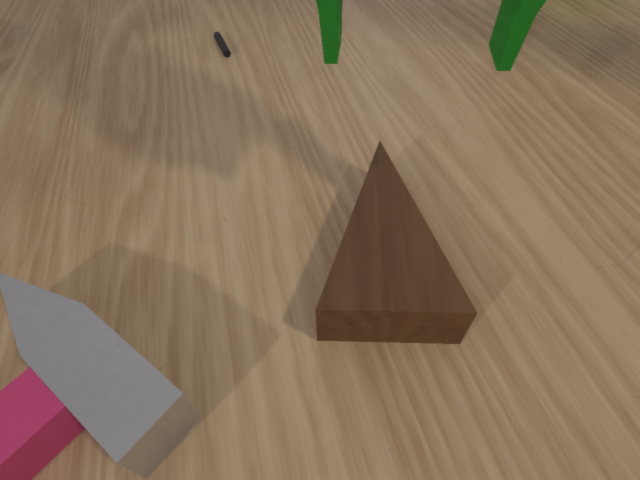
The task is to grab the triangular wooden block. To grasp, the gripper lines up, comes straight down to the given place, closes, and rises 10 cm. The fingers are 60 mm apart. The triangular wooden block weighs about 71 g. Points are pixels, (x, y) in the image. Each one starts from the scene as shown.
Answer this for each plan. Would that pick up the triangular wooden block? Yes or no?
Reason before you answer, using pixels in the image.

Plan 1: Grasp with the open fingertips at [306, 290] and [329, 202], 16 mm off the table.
Way in: a finger hits the triangular wooden block at [324, 287].
Answer: No

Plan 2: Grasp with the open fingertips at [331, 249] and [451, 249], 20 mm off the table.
Way in: clear.
The fingers overlap it by 10 mm from their tips.
Width at the pads: 49 mm
Once gripped, the pads press on it about 15° from head-on.
Weight: about 71 g
Center of mass: [385, 258], 2 mm horizontally from the middle of where it's gripped
The pads can hold that.
Answer: Yes

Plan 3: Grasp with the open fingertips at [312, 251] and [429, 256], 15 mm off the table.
Way in: a finger hits the triangular wooden block at [435, 238].
Answer: No

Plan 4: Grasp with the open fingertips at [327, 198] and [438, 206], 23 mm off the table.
Way in: clear.
The fingers overlap it by 7 mm from their tips.
Width at the pads: 32 mm
Once gripped, the pads press on it about 15° from head-on.
Weight: about 71 g
Center of mass: [385, 258], 31 mm horizontally from the middle of where it's gripped
The pads can hold that.
Answer: Yes

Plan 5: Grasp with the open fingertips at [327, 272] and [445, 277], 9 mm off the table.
Way in: clear.
The fingers overlap it by 21 mm from their tips.
Width at the pads: 54 mm
Once gripped, the pads press on it about 15° from head-on.
Weight: about 71 g
Center of mass: [385, 258], 6 mm horizontally from the middle of where it's gripped
The pads can hold that.
Answer: Yes
